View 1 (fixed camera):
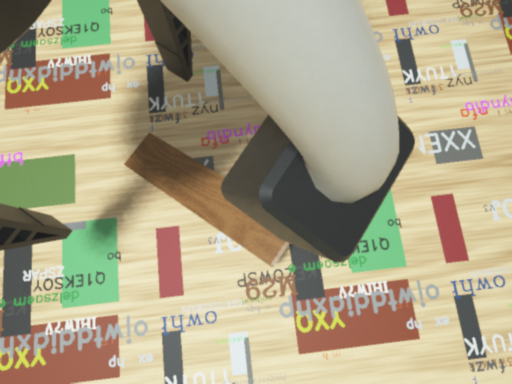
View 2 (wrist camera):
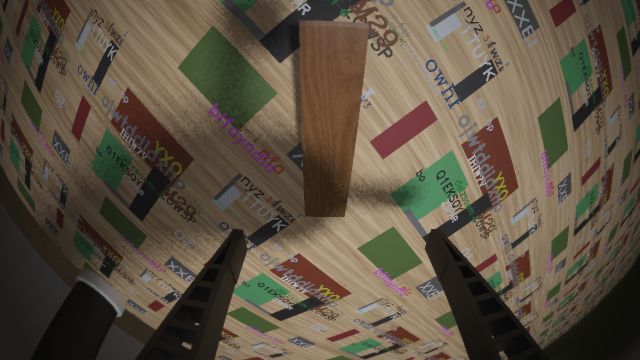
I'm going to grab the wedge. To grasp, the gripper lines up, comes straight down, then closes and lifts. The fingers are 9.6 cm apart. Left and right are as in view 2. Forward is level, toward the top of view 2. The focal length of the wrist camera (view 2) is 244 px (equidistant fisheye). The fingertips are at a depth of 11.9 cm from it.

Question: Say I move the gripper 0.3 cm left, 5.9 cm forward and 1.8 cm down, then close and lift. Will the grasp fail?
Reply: No.
